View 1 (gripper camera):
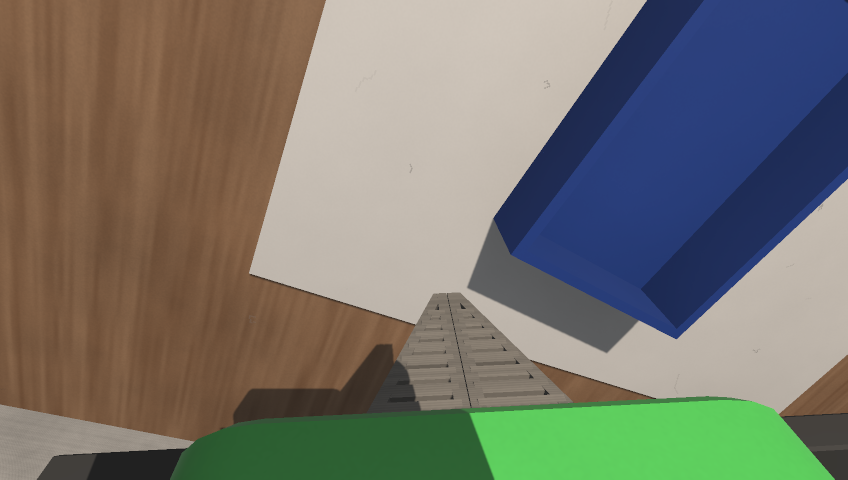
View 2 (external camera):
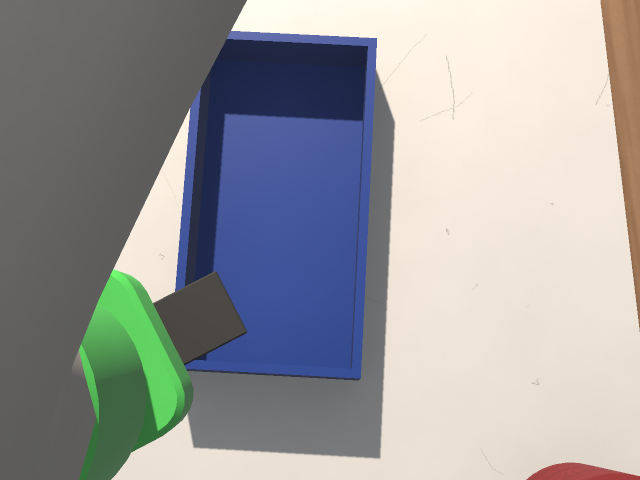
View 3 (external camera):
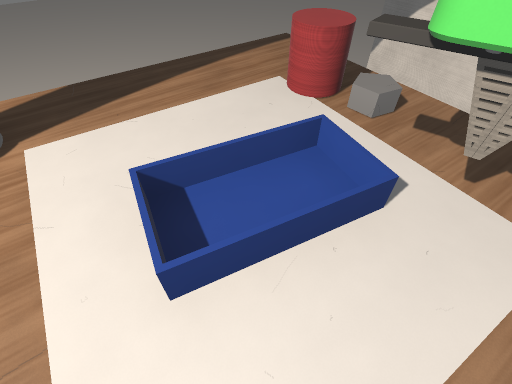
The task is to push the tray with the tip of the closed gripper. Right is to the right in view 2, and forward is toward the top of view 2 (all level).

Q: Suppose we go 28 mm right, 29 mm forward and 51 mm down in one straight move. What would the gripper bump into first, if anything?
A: The tray
